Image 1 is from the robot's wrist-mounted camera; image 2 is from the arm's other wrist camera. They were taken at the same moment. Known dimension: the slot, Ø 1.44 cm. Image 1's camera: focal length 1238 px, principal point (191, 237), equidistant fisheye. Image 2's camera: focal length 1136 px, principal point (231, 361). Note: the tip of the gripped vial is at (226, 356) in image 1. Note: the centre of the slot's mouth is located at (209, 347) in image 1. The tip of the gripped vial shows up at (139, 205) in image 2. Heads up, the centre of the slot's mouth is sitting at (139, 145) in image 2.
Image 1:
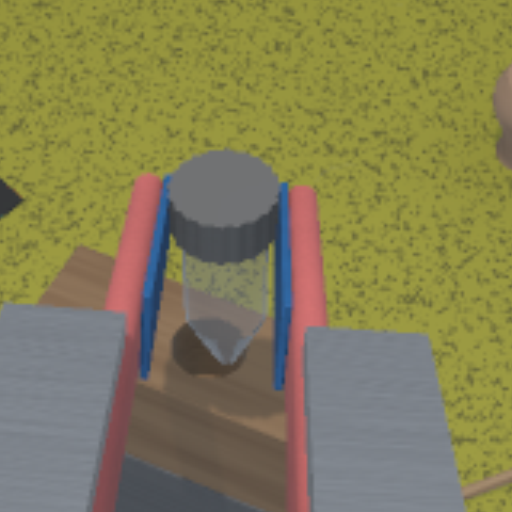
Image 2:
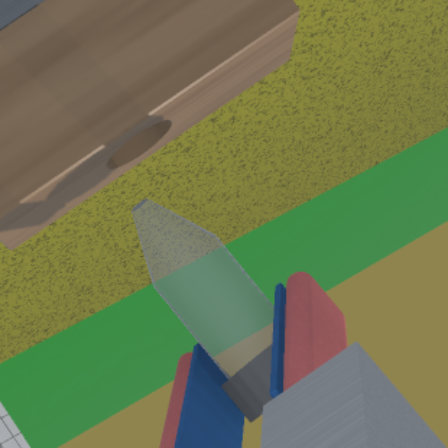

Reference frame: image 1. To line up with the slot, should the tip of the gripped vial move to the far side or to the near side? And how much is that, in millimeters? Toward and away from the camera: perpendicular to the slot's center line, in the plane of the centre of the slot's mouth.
Far side, 9.9 mm
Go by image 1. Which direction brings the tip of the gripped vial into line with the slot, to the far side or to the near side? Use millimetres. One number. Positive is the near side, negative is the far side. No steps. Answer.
-9.9
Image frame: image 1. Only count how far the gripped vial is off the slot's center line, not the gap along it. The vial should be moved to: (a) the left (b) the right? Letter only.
a
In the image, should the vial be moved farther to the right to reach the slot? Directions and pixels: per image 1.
No
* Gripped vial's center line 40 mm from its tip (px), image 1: (223, 192)
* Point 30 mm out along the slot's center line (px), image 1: (216, 238)
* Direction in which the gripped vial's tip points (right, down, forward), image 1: [0.03, 0.69, 0.72]
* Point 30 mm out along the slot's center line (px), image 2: (235, 281)
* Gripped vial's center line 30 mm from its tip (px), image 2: (249, 341)
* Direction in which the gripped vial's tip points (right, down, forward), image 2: [-0.63, -0.78, 0.04]
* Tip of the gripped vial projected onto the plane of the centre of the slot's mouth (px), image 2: (104, 155)
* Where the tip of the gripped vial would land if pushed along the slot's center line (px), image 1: (223, 391)
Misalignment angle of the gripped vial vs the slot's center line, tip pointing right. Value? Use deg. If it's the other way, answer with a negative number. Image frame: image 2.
-3.8
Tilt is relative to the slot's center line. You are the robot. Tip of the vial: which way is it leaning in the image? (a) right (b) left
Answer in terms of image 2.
b
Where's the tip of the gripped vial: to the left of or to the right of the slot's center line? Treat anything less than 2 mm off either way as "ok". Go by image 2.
Left
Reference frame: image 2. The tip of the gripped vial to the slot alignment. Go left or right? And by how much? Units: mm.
Right, 6.0 mm
